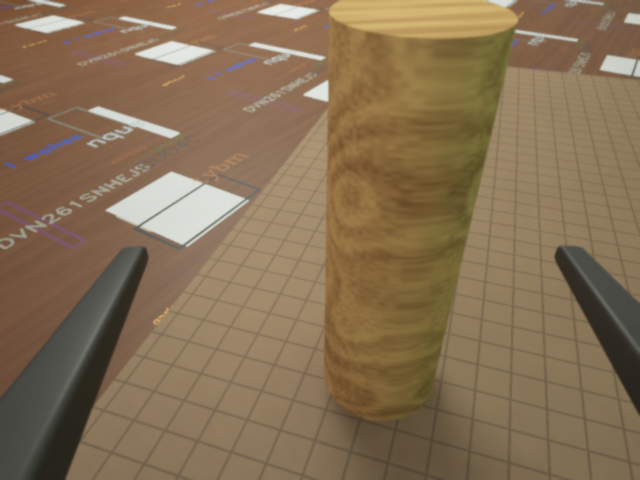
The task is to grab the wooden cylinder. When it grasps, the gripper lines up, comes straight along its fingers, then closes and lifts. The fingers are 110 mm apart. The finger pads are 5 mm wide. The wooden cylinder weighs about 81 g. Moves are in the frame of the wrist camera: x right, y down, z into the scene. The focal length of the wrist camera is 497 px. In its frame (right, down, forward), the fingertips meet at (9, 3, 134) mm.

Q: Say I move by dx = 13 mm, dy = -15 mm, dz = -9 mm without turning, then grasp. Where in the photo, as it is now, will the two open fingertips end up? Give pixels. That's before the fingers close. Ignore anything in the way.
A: (185, 194) and (624, 193)

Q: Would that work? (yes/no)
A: yes

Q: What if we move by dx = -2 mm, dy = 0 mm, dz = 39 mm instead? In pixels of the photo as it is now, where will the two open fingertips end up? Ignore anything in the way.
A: (180, 249) and (496, 249)
